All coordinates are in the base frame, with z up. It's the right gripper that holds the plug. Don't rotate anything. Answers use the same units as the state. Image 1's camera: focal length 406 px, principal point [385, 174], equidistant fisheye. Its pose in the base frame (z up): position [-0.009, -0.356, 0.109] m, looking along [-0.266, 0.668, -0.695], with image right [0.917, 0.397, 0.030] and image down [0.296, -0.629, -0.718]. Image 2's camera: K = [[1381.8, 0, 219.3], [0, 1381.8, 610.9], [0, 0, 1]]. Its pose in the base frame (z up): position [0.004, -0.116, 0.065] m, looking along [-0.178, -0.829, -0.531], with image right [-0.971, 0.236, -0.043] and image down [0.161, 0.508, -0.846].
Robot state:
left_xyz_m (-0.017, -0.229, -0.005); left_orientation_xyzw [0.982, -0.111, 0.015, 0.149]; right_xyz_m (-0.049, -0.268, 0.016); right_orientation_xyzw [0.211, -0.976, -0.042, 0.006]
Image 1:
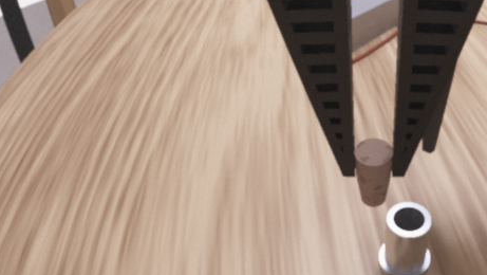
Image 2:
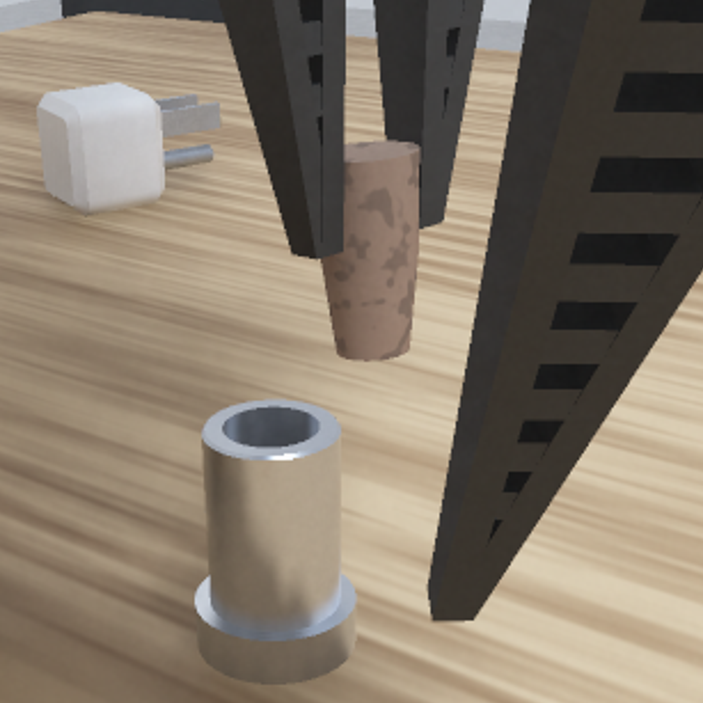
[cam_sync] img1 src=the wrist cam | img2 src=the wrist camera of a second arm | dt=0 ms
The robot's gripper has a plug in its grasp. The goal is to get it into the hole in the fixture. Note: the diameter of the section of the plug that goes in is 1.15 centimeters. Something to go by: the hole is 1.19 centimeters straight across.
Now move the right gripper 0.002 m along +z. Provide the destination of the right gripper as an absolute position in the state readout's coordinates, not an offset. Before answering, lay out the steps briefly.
Now at (-0.049, -0.268, 0.016)
Move by (0.000, 0.000, 0.002)
x: -0.049 + 0.000 = -0.049
y: -0.268 + 0.000 = -0.268
z: 0.016 + 0.002 = 0.018
Answer: (-0.049, -0.268, 0.018)
